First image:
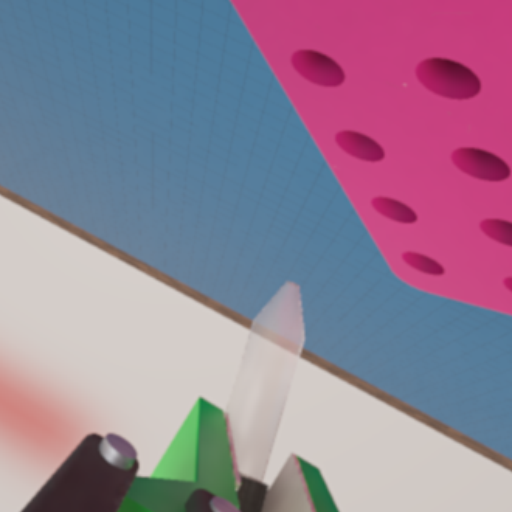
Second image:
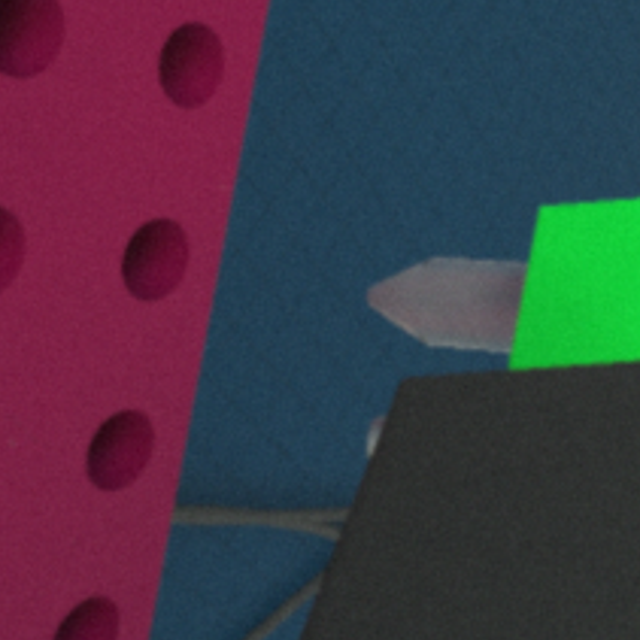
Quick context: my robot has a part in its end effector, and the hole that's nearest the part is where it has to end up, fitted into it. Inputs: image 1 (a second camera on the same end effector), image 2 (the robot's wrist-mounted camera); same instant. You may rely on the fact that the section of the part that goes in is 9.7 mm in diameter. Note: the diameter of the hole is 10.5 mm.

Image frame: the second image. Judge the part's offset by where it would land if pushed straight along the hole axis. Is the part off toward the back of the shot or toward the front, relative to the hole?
Toward the back

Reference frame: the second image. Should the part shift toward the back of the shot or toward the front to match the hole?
Toward the front

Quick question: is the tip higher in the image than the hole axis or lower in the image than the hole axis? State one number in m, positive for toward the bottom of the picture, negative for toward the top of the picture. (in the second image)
-0.003

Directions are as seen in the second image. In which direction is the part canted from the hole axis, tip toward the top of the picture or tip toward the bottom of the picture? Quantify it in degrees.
Down, 9 degrees

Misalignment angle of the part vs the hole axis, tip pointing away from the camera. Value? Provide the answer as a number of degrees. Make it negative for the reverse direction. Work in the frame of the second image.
+5

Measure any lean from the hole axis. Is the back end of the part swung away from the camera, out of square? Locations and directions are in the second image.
No
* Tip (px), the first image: (292, 284)
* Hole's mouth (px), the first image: (359, 146)
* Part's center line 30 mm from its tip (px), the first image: (242, 447)
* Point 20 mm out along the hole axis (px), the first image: (320, 230)
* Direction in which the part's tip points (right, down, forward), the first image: [0.34, -0.88, 0.34]
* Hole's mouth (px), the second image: (156, 259)
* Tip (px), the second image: (374, 296)
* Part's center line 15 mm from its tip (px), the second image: (481, 304)
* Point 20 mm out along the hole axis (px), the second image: (284, 296)
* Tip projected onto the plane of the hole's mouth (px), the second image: (173, 240)
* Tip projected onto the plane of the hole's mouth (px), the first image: (354, 152)

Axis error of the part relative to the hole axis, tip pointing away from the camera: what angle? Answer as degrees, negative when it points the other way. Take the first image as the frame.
-6

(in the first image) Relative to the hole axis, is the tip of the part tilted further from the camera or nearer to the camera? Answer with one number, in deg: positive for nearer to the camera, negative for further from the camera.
+6
